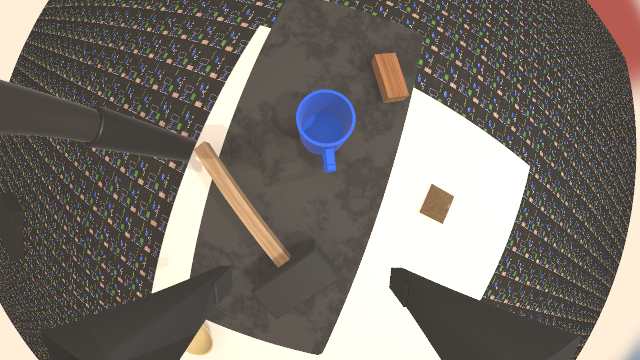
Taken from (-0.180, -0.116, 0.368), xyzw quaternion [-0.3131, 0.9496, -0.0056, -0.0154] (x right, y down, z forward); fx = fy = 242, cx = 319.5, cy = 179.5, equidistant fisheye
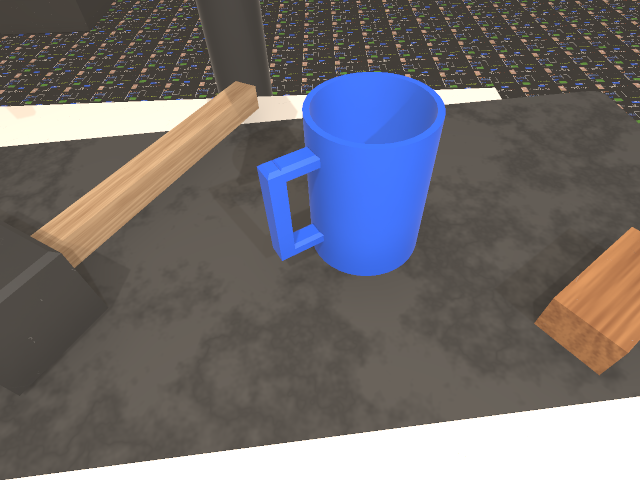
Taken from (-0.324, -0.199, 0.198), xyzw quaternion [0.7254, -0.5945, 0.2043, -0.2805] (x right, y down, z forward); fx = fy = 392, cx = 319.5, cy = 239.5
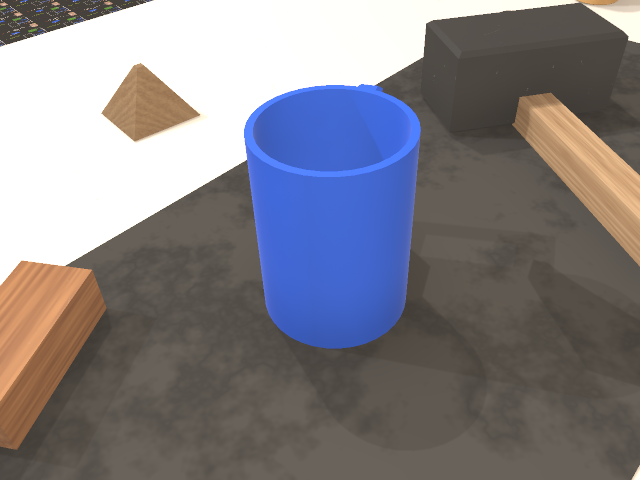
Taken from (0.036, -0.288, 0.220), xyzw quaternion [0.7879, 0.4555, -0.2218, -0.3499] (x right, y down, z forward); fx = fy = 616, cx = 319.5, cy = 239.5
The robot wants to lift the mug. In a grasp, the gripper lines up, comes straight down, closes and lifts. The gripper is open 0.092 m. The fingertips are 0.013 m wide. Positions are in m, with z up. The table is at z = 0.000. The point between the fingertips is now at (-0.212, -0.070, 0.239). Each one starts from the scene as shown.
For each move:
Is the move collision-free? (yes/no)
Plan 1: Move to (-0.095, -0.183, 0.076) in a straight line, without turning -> no
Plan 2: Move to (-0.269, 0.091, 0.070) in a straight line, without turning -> yes
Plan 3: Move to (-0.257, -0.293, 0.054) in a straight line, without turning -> yes
